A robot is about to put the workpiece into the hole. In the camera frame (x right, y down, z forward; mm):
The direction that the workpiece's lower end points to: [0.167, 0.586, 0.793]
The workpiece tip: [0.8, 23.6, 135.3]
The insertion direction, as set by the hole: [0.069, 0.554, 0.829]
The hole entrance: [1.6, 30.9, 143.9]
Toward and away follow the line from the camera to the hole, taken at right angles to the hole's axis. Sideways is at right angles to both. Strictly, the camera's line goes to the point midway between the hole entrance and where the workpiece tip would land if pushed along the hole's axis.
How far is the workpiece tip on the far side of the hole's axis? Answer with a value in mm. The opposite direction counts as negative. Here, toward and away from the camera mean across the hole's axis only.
1.3

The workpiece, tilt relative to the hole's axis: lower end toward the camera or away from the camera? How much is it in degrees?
toward, 3°

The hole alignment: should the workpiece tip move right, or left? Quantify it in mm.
left, 0.2 mm
